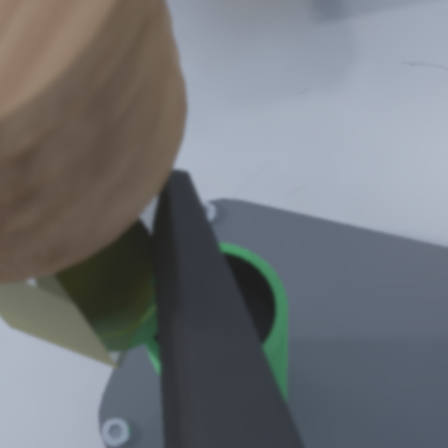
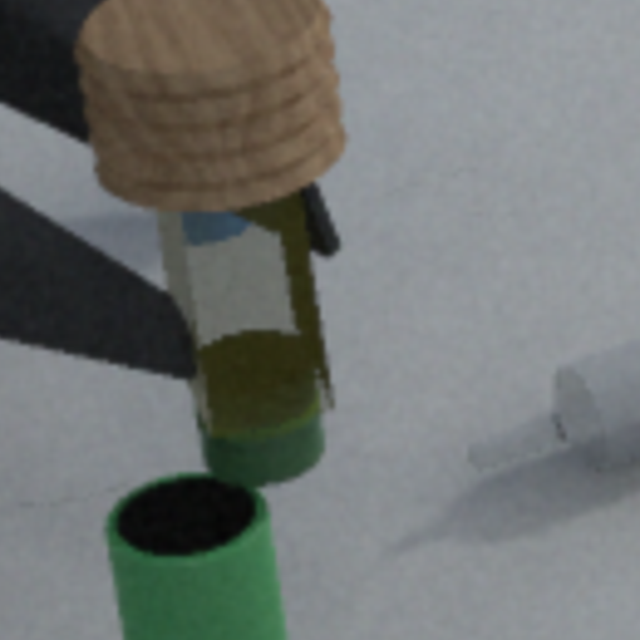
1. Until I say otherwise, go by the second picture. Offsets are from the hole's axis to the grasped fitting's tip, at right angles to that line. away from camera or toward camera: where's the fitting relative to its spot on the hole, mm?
away from camera, 5.8 mm
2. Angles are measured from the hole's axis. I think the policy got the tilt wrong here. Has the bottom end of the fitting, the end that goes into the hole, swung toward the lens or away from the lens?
toward
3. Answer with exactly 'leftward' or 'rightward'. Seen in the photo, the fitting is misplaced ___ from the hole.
rightward
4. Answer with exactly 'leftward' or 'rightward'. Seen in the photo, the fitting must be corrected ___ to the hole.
leftward
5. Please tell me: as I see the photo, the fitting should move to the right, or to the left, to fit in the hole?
To the left
